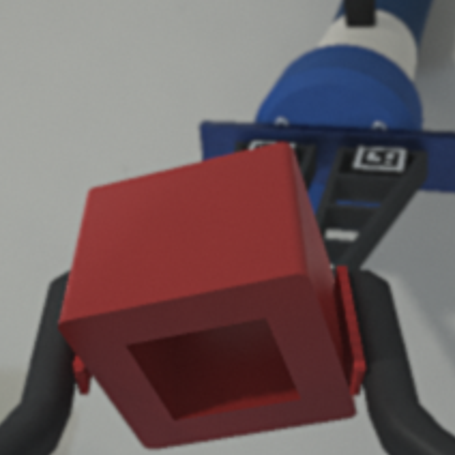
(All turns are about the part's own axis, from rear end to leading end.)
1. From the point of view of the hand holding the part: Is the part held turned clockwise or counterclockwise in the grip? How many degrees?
17° counterclockwise
